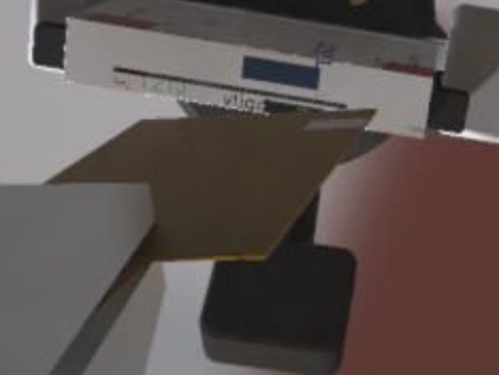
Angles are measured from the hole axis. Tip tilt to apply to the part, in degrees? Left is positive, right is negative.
+6°

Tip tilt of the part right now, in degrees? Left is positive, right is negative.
-6°

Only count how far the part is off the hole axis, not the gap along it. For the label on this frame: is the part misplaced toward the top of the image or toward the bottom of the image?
Bottom

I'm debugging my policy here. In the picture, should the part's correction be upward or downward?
Upward

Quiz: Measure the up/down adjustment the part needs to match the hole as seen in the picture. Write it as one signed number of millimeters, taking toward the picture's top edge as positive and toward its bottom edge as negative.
+4 mm

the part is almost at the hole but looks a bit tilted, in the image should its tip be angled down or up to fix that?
its tip should be angled down.

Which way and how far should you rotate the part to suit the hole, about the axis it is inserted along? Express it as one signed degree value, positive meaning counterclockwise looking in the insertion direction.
-14°

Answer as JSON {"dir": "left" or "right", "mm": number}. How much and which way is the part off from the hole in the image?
{"dir": "right", "mm": 9}
